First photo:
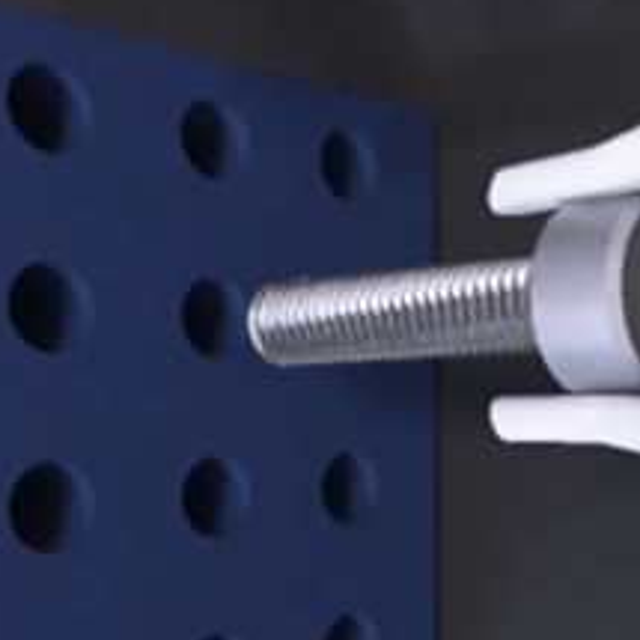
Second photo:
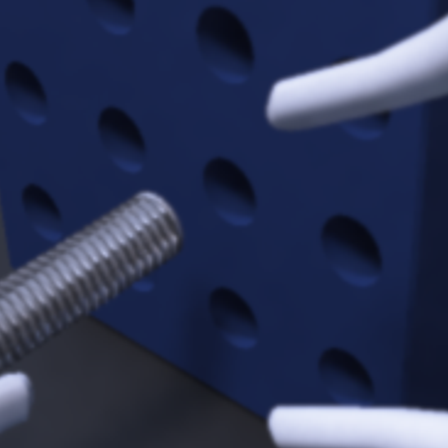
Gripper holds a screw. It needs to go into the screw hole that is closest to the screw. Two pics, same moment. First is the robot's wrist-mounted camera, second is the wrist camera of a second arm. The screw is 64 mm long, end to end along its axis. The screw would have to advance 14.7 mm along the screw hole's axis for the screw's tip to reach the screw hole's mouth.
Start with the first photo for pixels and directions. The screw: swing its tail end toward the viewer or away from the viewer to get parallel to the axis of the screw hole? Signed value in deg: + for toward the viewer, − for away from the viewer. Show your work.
If it were straight, the screw would be seen about 39° from end-on
It's seen about 43° from end-on
Its tail end leans 43 - 39 = 4° away from the viewer, so its tip points toward the viewer
So: 4
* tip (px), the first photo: [278, 323]
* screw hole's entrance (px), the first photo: [216, 317]
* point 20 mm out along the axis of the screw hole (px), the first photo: [302, 309]
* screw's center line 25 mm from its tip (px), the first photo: [409, 313]
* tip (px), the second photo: [160, 223]
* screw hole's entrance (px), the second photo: [229, 191]
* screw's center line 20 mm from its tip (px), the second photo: [69, 282]
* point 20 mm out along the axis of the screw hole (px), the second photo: [143, 240]
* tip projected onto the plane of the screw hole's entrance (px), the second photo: [222, 187]
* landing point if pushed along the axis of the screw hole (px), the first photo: [215, 328]
